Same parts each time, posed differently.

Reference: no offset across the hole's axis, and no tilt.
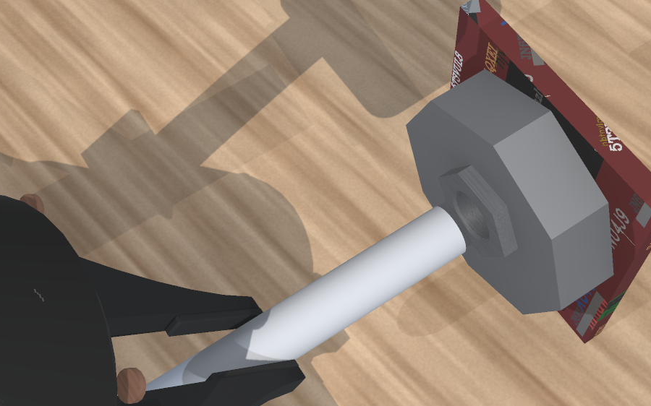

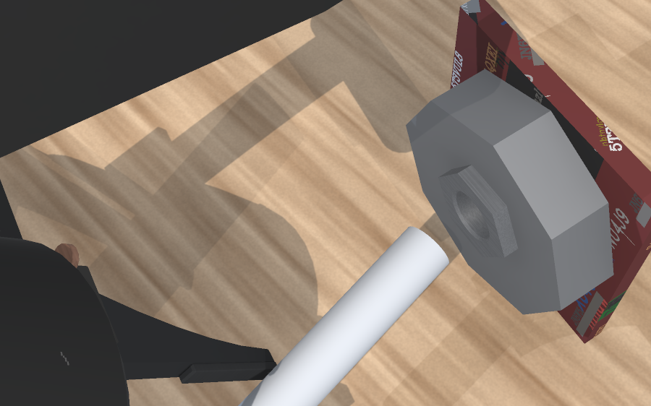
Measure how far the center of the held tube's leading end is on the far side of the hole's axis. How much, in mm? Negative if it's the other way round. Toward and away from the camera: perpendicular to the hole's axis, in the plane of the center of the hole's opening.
1.4
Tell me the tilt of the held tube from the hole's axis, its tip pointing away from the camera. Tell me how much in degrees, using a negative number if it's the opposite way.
0
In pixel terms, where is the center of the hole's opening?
(470, 216)
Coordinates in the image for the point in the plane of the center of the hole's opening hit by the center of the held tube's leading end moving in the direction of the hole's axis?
(469, 219)

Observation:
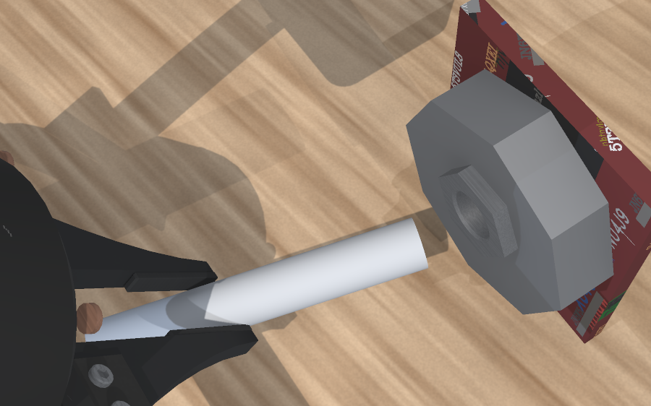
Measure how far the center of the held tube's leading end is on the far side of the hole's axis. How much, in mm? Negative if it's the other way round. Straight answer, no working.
5.6
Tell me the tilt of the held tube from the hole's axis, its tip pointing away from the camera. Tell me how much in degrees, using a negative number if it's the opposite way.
-13
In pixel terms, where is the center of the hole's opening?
(470, 216)
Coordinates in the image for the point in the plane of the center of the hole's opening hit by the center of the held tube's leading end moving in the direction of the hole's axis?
(461, 217)

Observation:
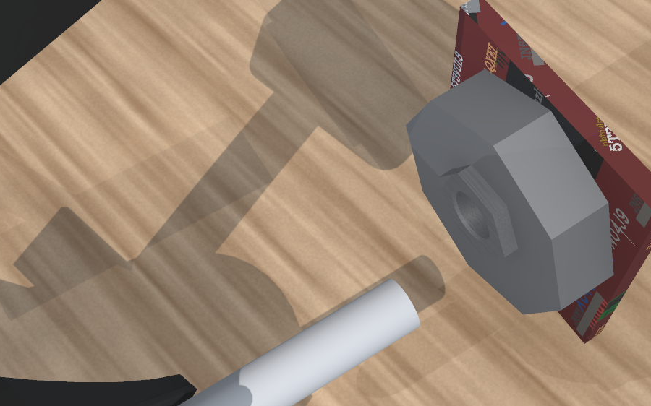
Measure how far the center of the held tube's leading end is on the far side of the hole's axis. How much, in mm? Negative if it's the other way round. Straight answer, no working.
-2.6
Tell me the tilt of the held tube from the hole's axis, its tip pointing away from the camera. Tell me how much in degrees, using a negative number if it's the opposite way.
0
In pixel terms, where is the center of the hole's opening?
(470, 216)
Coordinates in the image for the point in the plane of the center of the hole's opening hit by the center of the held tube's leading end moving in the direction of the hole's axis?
(494, 245)

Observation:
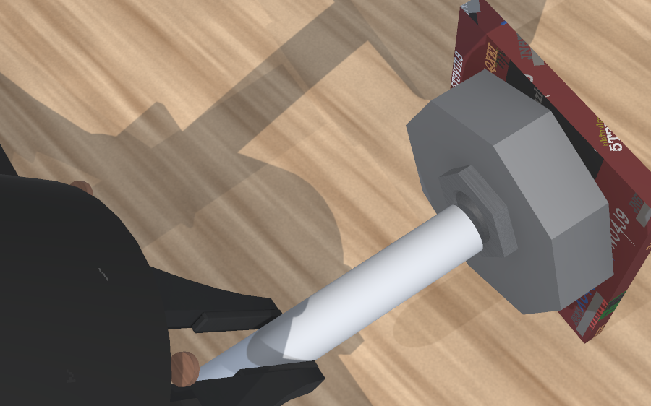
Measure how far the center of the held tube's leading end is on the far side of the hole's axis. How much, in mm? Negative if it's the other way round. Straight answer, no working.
-0.6
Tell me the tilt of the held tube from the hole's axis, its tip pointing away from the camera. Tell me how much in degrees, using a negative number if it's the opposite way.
-2
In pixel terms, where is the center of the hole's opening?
(470, 216)
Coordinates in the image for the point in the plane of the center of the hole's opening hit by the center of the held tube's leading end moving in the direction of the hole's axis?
(475, 222)

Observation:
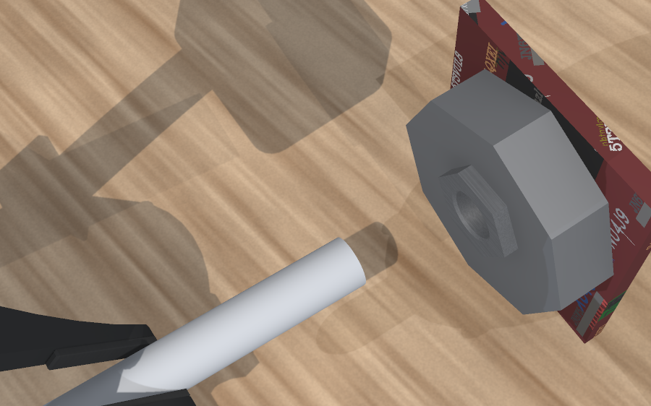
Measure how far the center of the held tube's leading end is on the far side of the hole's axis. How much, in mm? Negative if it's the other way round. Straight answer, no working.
4.4
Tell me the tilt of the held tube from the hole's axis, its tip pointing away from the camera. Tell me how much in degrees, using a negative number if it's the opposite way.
2
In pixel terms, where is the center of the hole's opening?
(470, 216)
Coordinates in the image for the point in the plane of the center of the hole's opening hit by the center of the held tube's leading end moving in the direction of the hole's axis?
(451, 198)

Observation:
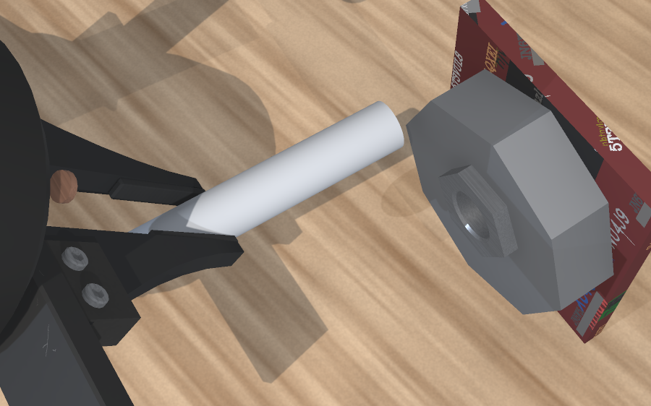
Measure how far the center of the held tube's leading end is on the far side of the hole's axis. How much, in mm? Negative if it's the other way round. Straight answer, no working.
8.3
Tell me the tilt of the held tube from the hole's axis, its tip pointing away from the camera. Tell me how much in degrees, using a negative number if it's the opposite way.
2
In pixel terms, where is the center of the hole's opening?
(470, 216)
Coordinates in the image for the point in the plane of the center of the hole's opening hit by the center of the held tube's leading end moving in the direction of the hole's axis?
(397, 119)

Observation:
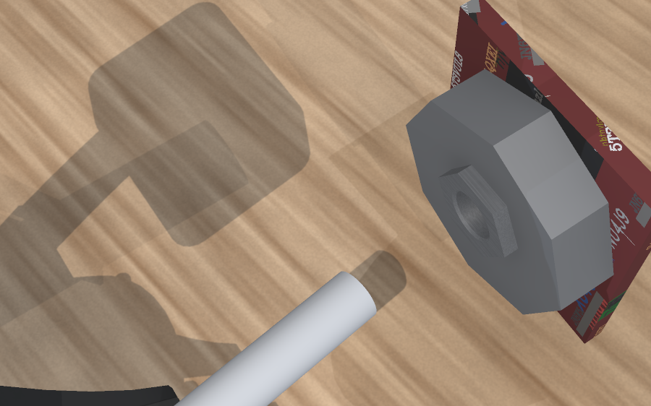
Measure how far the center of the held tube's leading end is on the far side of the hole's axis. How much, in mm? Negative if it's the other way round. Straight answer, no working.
3.1
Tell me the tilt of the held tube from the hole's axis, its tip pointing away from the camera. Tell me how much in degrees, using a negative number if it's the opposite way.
8
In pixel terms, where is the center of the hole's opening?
(470, 216)
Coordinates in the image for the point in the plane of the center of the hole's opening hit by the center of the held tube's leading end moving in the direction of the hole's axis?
(469, 223)
